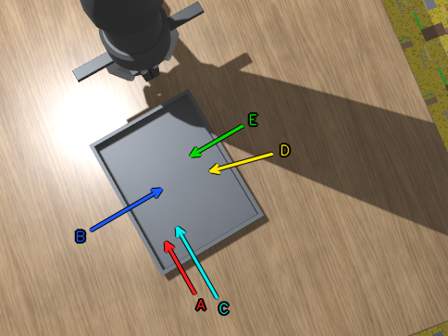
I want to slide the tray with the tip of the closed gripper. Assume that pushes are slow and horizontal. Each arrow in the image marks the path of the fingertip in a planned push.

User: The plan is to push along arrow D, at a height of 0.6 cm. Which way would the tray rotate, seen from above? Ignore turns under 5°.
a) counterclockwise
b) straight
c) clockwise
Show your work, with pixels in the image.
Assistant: The push goes from (271, 154) to (211, 170).
In the image, it goes mostly left.
The center of mass is at (176, 180).
The push's line passes through the center of mass.
Pushing left, through the center of mass, slides it with almost no turn.
Answer: b
